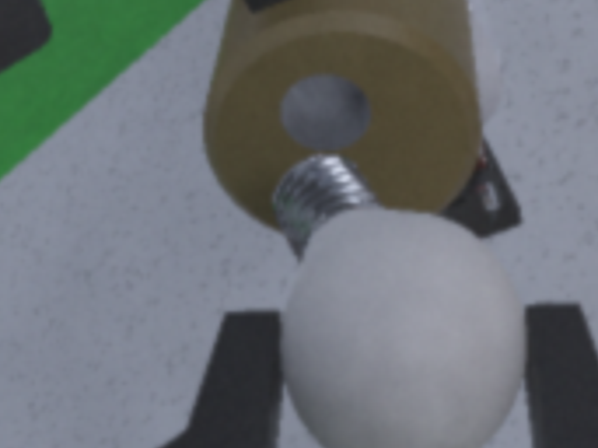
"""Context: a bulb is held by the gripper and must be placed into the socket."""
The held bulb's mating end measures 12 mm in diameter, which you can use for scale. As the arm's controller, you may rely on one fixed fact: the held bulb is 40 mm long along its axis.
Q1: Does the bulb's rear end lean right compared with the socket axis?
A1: yes

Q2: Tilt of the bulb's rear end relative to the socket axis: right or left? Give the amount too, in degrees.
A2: 23 degrees right

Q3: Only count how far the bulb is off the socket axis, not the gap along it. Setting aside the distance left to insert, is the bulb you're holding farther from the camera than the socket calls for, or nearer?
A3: Nearer

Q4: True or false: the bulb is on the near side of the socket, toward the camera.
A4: True

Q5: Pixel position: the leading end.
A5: (316, 192)

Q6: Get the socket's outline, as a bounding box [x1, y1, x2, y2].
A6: [280, 74, 370, 150]

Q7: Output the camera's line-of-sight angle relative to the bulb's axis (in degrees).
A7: 41

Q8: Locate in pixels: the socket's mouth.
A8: (325, 113)

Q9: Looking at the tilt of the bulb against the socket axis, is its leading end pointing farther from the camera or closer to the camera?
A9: farther

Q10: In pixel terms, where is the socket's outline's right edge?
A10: (370, 116)

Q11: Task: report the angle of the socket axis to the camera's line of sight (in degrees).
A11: 34

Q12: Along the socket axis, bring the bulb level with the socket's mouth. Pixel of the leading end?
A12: (324, 104)

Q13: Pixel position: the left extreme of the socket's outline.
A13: (280, 110)

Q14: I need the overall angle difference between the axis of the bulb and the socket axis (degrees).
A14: 23
